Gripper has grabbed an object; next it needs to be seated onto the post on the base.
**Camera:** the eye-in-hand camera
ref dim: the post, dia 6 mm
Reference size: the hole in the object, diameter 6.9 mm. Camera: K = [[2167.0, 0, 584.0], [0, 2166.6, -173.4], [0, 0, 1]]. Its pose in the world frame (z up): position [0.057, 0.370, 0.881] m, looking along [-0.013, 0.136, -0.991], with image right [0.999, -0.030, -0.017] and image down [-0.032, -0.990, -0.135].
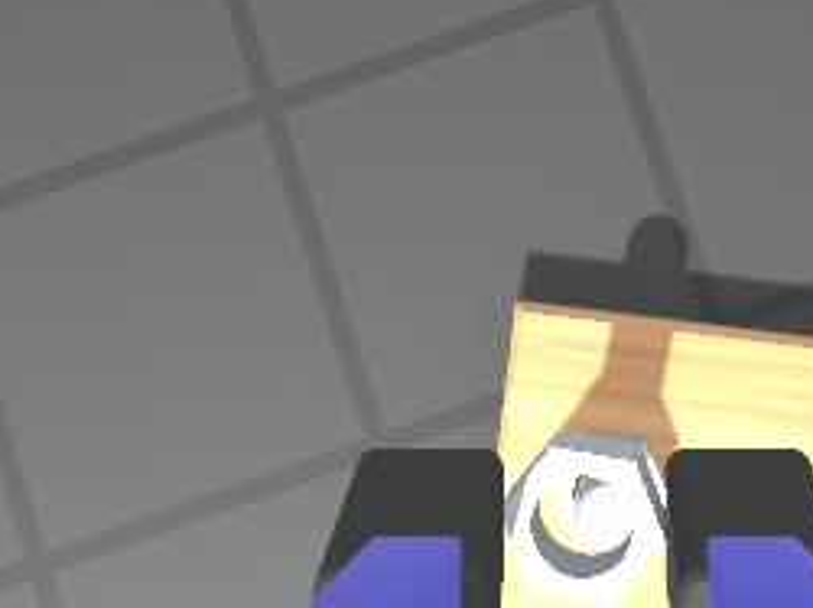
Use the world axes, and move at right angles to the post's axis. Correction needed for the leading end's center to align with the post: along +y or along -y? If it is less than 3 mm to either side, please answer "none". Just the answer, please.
-y
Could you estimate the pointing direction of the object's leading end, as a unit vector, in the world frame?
[0.08, 0.12, -0.99]
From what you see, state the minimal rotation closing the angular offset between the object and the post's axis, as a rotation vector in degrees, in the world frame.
[-7, 5, 0]
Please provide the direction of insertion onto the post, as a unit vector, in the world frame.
[0.00, 0.00, -1.00]
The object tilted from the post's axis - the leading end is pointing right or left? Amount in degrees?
right, 4.6°
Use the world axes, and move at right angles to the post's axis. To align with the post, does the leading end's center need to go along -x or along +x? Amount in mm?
+x, 0.9 mm
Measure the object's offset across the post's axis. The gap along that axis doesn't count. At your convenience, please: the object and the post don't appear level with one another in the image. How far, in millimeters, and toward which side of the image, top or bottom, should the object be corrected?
Toward the bottom, 8.0 mm
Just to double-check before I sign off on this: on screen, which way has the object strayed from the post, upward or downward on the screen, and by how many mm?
Upward, 8.0 mm
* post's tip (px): (609, 517)
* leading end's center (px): (589, 503)
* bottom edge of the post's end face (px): (609, 552)
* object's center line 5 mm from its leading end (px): (582, 526)
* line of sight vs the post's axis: 9.9°
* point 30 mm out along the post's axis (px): (607, 592)
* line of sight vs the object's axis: 17.6°
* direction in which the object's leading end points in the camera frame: [0.10, 0.01, 1.00]
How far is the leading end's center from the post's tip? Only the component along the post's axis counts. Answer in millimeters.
Unclear from nearly end-on: about 32 to 52 mm. A look from the side would help.
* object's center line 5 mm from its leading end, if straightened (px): (588, 516)
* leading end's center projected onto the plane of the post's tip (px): (596, 422)
